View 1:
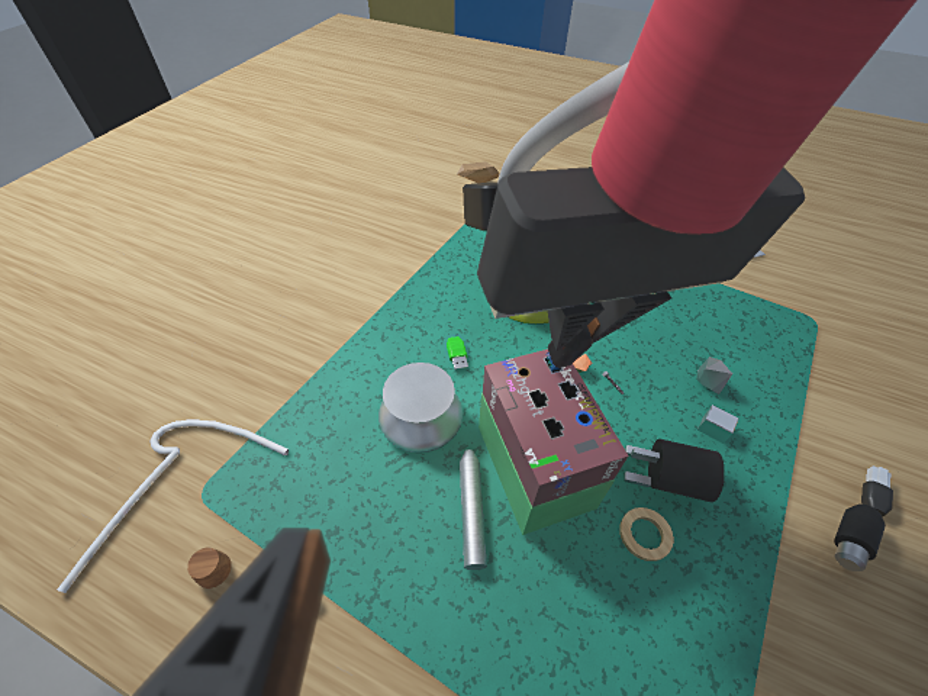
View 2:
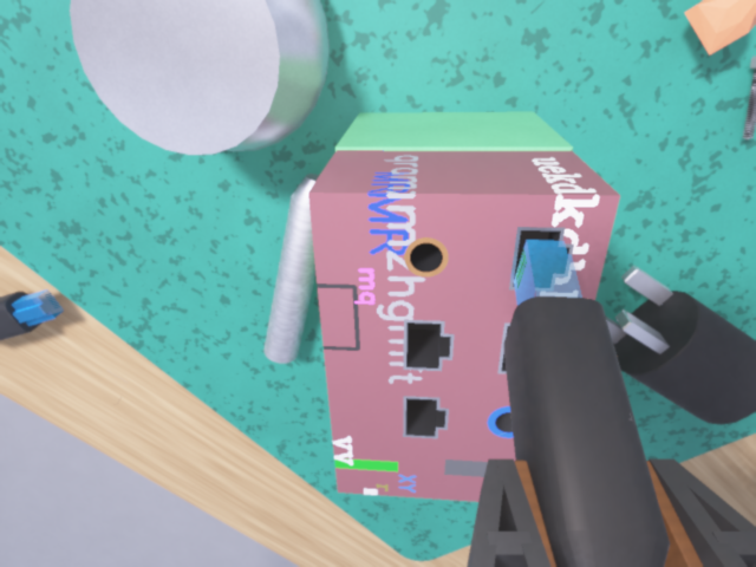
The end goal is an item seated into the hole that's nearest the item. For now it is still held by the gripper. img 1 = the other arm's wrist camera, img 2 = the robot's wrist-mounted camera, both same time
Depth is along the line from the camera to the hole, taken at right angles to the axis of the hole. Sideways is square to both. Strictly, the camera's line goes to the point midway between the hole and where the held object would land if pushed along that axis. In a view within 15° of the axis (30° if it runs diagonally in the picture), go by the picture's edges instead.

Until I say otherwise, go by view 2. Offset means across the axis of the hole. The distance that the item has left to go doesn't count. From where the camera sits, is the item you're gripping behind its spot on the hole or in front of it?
In front

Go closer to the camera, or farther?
Farther.

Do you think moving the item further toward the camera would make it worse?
Yes

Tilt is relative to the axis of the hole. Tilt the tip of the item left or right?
Left

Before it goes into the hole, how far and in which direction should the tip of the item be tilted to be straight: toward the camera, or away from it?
18° away from the camera

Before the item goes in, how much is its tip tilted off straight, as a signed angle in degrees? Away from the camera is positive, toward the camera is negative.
-18°

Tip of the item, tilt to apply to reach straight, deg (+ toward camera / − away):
-18°
